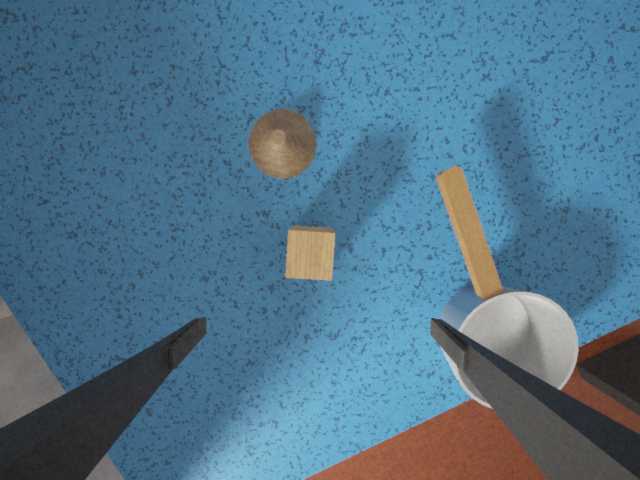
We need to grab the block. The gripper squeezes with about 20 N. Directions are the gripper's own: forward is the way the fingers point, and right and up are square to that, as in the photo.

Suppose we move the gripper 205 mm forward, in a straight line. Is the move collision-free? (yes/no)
yes

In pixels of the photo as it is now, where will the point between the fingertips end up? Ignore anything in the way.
(319, 255)

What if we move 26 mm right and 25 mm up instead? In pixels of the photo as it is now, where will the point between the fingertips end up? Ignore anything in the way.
(375, 273)

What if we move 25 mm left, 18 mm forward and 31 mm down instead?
(273, 366)

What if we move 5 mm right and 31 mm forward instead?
(328, 304)
